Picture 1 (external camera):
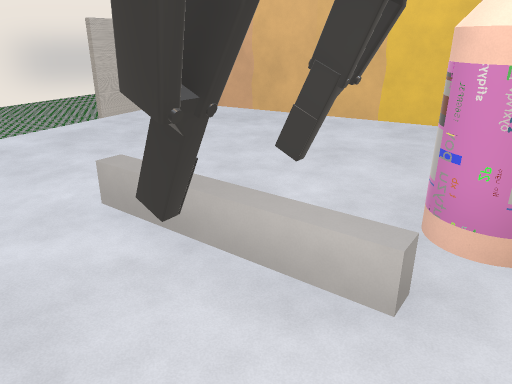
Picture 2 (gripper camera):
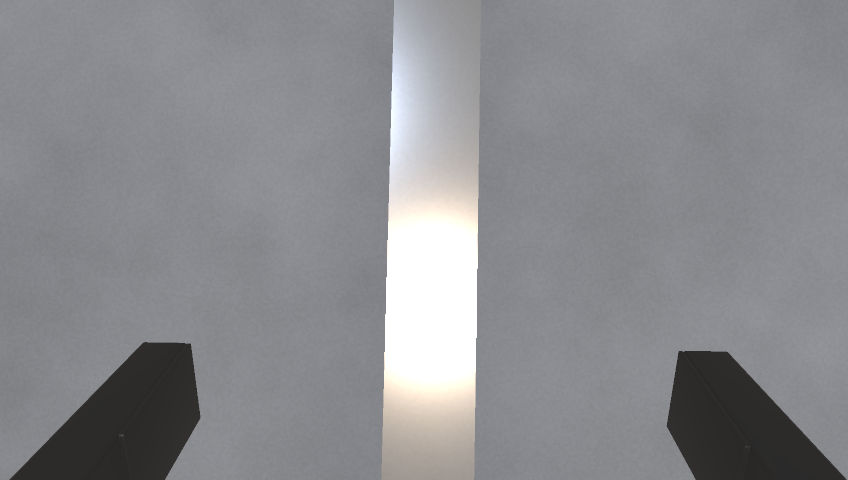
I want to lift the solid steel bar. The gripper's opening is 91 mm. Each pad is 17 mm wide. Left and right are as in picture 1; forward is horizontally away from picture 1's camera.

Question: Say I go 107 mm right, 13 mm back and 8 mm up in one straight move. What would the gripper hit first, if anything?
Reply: The bottle
